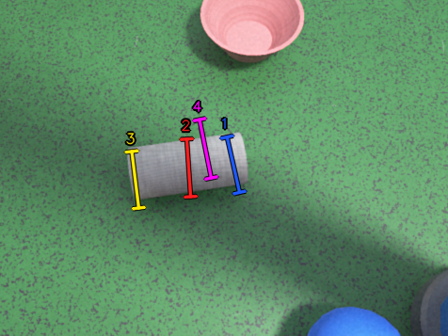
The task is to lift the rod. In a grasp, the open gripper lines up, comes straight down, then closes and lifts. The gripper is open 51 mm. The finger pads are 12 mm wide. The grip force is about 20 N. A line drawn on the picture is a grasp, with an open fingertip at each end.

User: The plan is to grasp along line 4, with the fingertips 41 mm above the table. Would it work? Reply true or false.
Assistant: false
